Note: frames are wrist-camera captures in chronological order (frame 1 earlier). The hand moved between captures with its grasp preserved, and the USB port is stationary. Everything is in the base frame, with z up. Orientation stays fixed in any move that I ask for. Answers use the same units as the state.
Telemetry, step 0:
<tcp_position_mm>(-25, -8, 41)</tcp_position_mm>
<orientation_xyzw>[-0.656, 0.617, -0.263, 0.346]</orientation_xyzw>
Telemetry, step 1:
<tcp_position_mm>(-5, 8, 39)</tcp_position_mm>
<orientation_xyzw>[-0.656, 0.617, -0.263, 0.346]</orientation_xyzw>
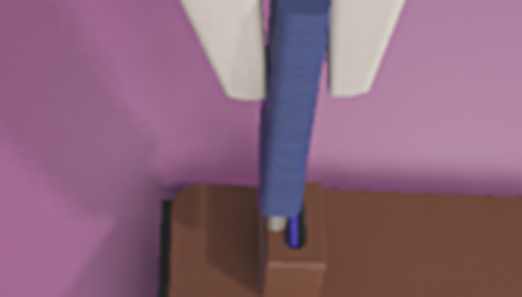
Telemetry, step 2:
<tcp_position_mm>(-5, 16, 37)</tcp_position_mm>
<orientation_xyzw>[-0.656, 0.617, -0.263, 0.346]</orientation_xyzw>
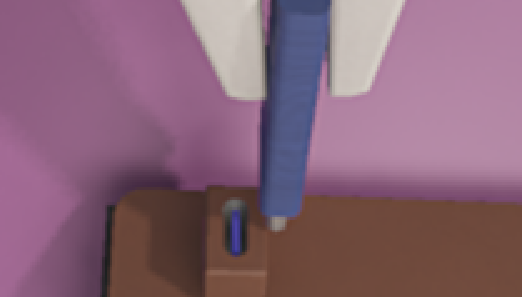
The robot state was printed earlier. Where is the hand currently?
(-5, 16, 37)

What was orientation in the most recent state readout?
[-0.656, 0.617, -0.263, 0.346]

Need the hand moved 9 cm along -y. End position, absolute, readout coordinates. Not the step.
(-5, -74, 37)
